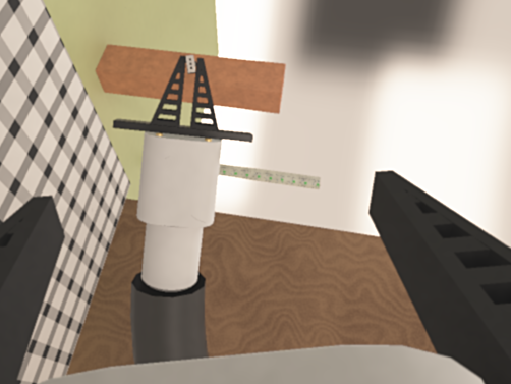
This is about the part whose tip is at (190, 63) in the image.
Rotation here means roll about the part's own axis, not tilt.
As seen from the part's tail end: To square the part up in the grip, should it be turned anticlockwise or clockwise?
Anticlockwise
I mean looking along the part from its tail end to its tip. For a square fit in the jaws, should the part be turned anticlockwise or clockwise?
Anticlockwise
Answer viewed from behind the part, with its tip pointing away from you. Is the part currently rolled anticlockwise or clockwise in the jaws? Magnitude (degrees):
Clockwise, 13 degrees
